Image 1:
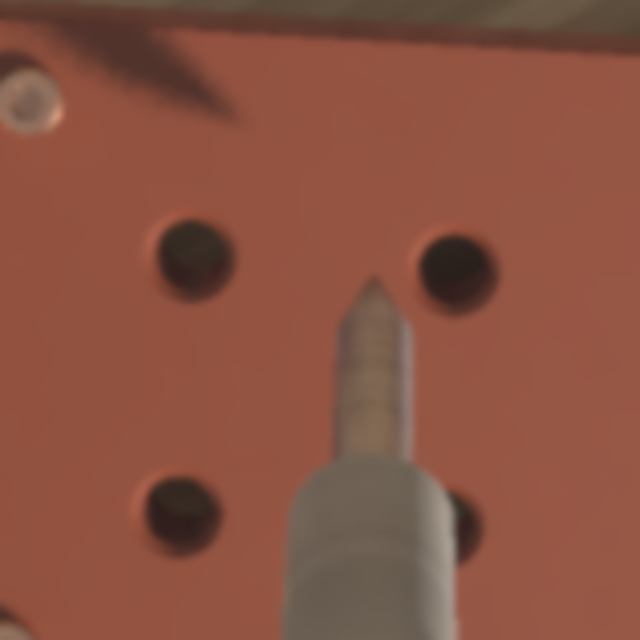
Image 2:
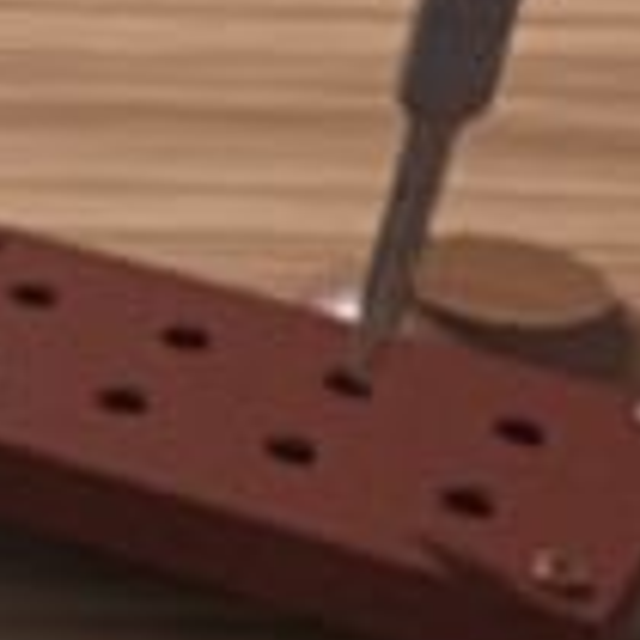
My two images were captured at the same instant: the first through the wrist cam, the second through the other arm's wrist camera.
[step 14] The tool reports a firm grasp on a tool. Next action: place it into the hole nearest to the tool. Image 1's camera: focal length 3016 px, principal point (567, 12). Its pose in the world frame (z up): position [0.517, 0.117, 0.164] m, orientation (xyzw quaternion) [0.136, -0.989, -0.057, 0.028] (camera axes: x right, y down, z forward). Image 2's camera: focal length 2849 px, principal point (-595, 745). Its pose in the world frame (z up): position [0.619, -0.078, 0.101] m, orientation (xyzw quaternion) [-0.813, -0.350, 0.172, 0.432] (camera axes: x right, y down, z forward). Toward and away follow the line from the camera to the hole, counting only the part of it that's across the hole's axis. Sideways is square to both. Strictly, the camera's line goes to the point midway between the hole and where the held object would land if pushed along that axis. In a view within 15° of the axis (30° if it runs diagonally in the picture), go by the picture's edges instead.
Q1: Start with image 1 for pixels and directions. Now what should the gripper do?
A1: Tilt the tool's tail end 18 degrees up in the image, pivoting on its leading end. Move the tool 5.0 mm right and 1.5 mm down in the image. Then push it straight in.

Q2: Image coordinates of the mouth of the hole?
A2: (453, 271)

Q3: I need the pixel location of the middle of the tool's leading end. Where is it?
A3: (374, 279)

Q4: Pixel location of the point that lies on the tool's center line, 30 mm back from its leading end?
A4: (369, 559)

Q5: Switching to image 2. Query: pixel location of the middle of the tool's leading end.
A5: (361, 383)

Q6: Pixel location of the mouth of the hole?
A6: (294, 450)

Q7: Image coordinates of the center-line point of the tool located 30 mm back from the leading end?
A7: (451, 62)

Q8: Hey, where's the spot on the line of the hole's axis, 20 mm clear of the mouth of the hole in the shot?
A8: (336, 261)

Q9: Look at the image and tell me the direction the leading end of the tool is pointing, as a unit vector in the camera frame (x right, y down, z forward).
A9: [-0.17, 0.93, 0.31]

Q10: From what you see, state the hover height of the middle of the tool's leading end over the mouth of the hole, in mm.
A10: 9.3 mm

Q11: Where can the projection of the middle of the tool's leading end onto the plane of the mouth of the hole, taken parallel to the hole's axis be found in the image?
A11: (341, 469)

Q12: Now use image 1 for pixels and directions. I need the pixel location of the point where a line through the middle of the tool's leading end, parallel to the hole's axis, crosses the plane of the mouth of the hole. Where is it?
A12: (377, 250)
